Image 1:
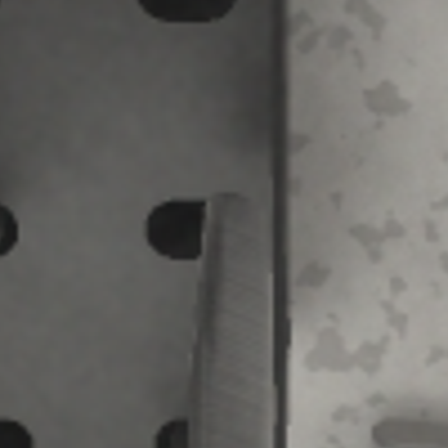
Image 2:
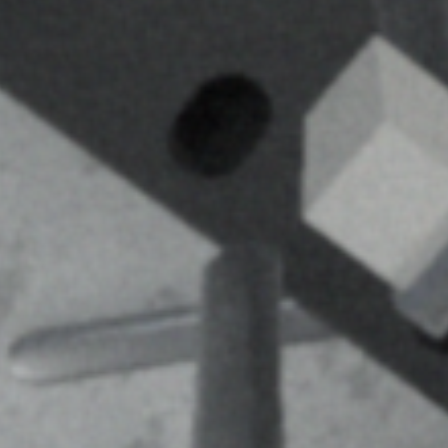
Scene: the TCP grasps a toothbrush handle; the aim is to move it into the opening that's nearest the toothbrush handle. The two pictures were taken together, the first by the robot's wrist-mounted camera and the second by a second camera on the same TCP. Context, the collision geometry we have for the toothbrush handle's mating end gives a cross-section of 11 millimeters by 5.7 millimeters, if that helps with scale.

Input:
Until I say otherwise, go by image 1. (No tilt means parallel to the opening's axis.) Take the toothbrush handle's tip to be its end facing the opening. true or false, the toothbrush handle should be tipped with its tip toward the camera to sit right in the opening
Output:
true
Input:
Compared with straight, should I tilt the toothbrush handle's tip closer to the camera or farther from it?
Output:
Closer to the camera.
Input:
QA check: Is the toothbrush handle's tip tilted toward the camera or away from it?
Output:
The tip is tilted 4° away from the camera.
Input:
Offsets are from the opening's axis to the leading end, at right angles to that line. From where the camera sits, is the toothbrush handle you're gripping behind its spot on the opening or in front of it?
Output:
In front
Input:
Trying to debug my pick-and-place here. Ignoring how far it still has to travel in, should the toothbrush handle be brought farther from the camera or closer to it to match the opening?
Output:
Farther
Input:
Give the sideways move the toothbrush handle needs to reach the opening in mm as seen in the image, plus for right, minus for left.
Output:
-6.8 mm
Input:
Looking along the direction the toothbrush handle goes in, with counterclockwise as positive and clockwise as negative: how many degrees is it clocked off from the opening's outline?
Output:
-26°
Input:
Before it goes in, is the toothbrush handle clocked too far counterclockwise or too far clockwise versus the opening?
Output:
clockwise
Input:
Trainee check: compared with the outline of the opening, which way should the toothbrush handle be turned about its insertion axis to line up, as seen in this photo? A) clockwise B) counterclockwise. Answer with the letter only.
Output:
B
